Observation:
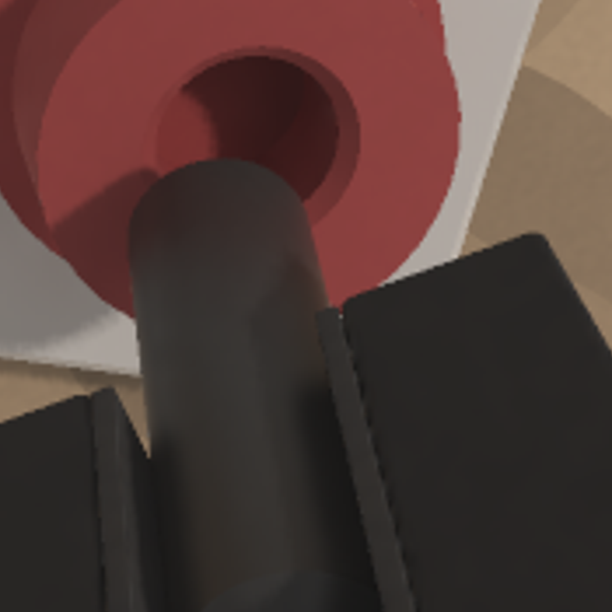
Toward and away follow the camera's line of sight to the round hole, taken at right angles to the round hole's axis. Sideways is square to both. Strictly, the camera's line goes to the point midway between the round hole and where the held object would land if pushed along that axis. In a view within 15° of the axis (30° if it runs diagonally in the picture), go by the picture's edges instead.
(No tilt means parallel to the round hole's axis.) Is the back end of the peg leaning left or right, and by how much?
Left, 8.5°
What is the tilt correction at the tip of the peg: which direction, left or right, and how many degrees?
Left, 8.5°
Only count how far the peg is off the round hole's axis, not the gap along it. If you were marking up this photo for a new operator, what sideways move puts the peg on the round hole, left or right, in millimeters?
Right, 3.3 mm
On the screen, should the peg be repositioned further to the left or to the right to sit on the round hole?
It should be repositioned further to the right.
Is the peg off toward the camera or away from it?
away
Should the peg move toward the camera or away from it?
toward
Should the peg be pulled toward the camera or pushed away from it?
pulled
